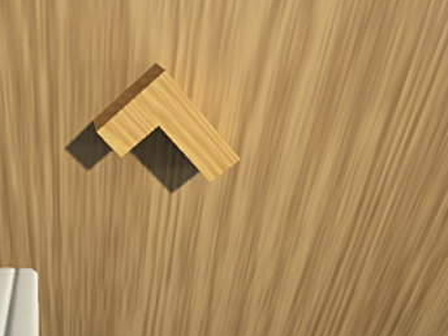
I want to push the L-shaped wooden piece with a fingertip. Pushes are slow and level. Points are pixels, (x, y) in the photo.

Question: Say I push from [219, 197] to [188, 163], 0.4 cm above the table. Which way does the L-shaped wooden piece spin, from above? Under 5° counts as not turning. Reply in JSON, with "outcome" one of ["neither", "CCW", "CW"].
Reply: {"outcome": "neither"}
